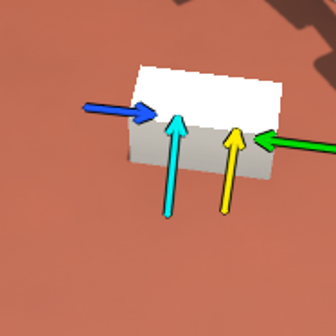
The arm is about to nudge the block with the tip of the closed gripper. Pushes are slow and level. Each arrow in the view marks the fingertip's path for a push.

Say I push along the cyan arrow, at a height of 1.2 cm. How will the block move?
It slides, and turns clockwise by about 50° (seen from above).
